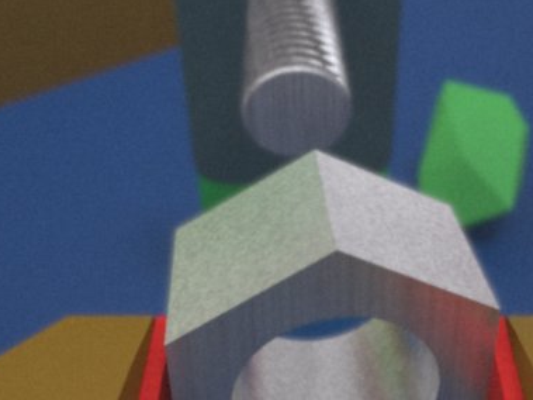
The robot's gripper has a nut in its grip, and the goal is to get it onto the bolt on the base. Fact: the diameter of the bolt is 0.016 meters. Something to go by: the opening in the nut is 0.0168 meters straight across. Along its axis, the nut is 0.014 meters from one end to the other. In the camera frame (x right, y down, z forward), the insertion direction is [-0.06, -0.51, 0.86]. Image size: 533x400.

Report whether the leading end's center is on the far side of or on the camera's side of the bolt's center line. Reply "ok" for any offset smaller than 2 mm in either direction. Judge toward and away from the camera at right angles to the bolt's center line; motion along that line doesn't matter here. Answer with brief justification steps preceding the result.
Leading end at (316, 277), bolt at (297, 115)
Gap along the axis ≈ 32.0 mm
Pushed straight on, it lands at (304, 95)
Its miss has a component of 19.3 px towards the camera
Scale that way ≈ 5.97 px/mm
Offset = 19.3 / 5.97 = 3.2 mm
Final answer: Camera's side
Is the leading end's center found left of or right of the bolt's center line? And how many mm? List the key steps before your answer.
Leading end at (316, 277), bolt at (297, 115)
Gap along the axis ≈ 32.0 mm
Pushed straight on, it lands at (304, 95)
Its miss has a component of 8.5 px right
Scale that way ≈ 7.22 px/mm
Offset = 8.5 / 7.22 = 1.2 mm
Final answer: Right, 1.2 mm
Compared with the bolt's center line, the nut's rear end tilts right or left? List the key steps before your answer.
Leading end at (316, 277)
10 mm back along its center line: (330, 359)
If it were straight, that would be at (322, 368)
The difference has a component of 8.5 px right
At about 11.77 px/mm, that's 8.5 / 11.77 = 0.7 mm
Its rear end leans asin(0.7 / 10) = 4° that way, so its leading end points left
Final answer: Right
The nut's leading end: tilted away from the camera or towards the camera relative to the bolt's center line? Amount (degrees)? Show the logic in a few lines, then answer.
If it were straight, the nut would be seen about 48° from end-on
It's seen about 43° from end-on
Its rear end leans 48 - 43 = 5° towards the camera, so its leading end points away from the camera
Final answer: Away, 5 degrees
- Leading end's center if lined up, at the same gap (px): (306, 300)
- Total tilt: 7 degrees
